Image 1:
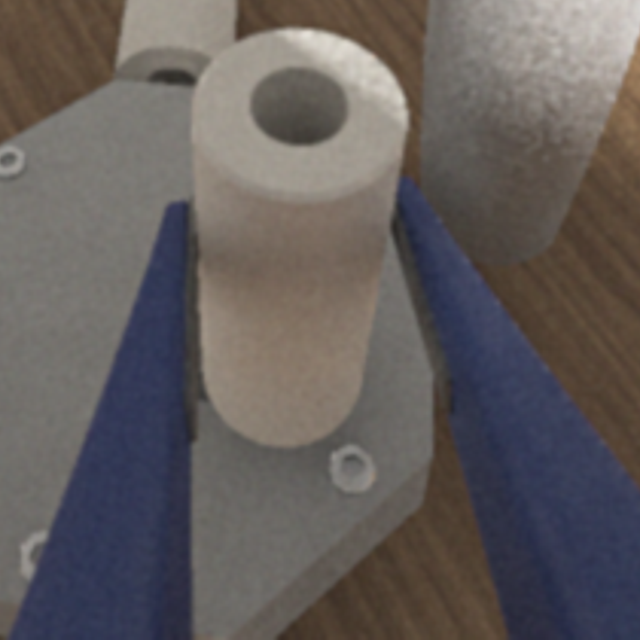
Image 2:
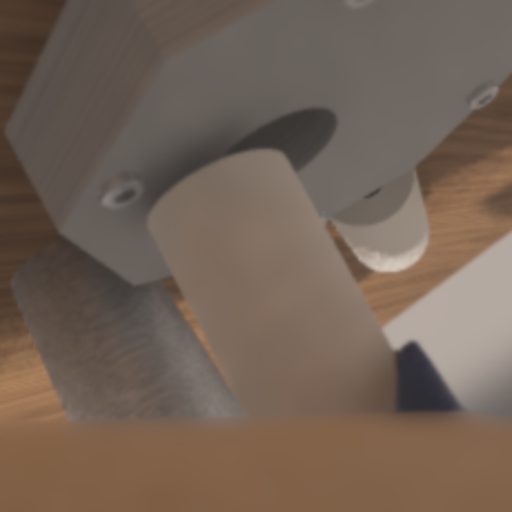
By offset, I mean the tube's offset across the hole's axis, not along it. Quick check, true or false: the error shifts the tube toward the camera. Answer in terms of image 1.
True
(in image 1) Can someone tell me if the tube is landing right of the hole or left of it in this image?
It's landing right of it.
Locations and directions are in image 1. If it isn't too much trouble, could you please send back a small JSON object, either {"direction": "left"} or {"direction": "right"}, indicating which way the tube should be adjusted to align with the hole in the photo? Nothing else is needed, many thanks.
{"direction": "left"}
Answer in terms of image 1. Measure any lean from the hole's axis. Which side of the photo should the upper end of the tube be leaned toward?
The left.
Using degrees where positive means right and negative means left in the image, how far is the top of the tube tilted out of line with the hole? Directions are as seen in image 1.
2°
